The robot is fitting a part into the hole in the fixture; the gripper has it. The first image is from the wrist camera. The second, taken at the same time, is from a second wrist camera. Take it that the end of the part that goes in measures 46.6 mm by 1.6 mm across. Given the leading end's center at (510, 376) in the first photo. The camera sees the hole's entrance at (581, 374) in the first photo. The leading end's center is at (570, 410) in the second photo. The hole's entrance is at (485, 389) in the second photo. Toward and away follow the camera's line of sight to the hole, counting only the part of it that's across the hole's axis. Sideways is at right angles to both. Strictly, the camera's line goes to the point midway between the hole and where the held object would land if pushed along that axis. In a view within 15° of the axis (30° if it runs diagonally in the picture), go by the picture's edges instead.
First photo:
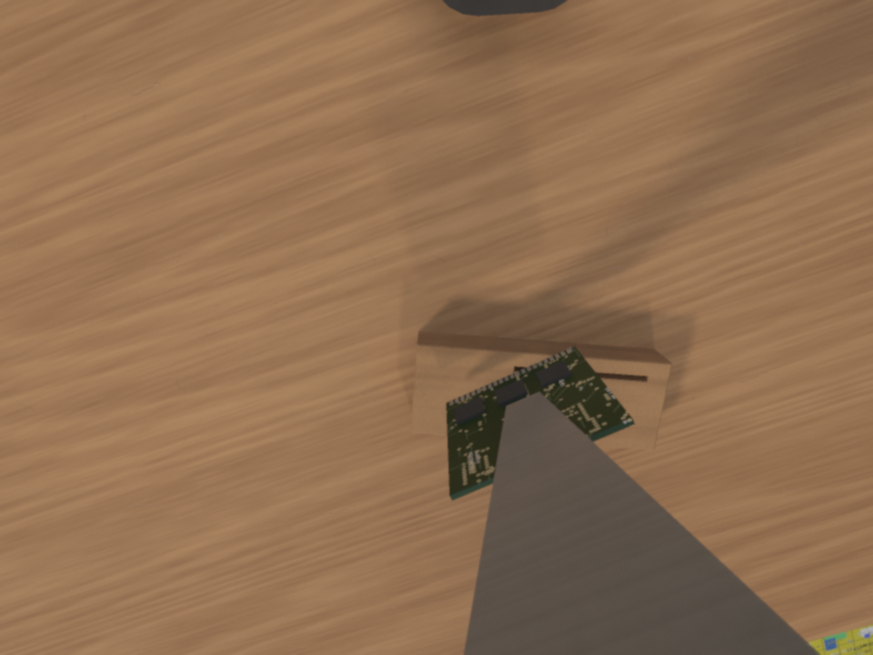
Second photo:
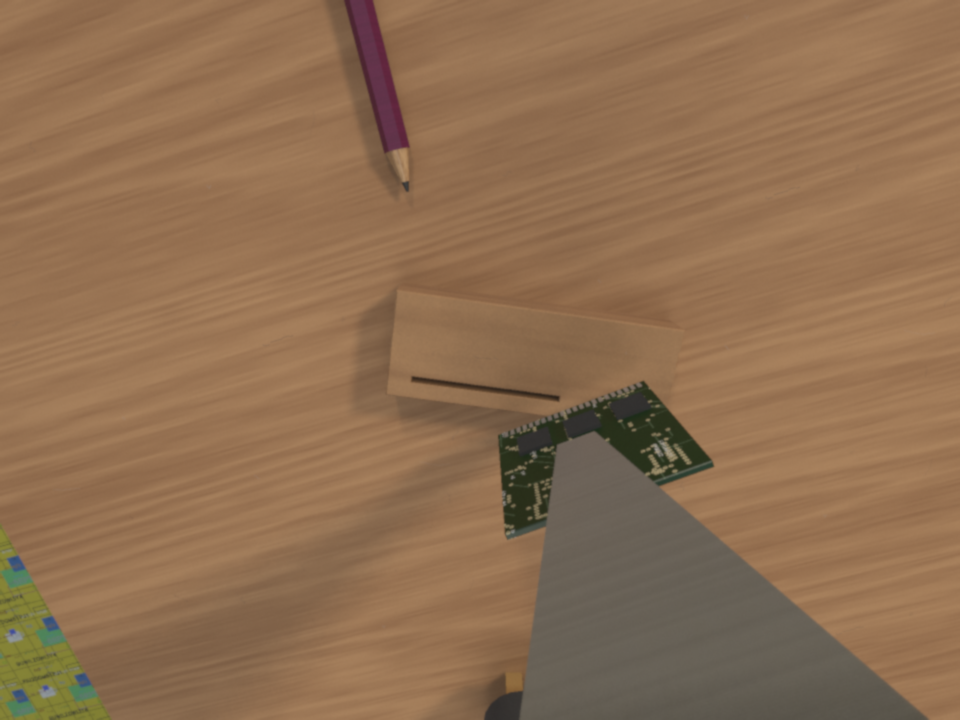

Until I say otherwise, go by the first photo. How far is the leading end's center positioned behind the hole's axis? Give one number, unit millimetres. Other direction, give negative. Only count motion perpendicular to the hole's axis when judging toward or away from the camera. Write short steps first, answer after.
The first photo: leading end at (510, 376), hole at (581, 374)
The second photo: leading end at (570, 410), hole at (485, 389)
Let g be the gap along the axis, d the offset away from the first photo's camera, and s the offset to the right in the first photo
s ≈ -21.5 mm
In the first photo it looks -12.1 mm out along the axis: 0.42 g + 0.9 d + 0.12 s = -12.1
In the second photo it looks 6.8 mm out along the axis: 0.31 g - 0.86 d + 0.39 s = 6.8
Solving: g = 8.6 mm, d = -14.6 mm
=> -14.6
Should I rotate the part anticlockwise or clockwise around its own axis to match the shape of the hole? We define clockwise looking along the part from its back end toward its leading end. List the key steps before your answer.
Across its leading end, its midline runs from (448, 404) to (574, 348)
Matched to the hole, that would run from (441, 371) to (578, 381)
So it's rolled about 30° anticlockwise
=> Clockwise
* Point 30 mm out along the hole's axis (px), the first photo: (606, 409)
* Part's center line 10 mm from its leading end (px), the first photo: (514, 387)
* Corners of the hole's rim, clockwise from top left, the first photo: (514, 366), (648, 376), (647, 381), (514, 371)
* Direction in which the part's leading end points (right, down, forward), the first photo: [0.00, -0.27, 0.96]
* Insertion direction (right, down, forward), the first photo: [0.00, -0.27, 0.96]
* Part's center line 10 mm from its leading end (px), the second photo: (575, 422)
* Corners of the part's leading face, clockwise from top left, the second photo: (499, 434), (642, 380), (643, 385), (501, 438)
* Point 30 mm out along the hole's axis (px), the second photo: (486, 424)
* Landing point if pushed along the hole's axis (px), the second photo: (566, 400)
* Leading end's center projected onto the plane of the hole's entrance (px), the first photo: (507, 368)
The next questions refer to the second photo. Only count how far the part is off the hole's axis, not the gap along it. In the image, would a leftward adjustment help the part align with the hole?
Yes
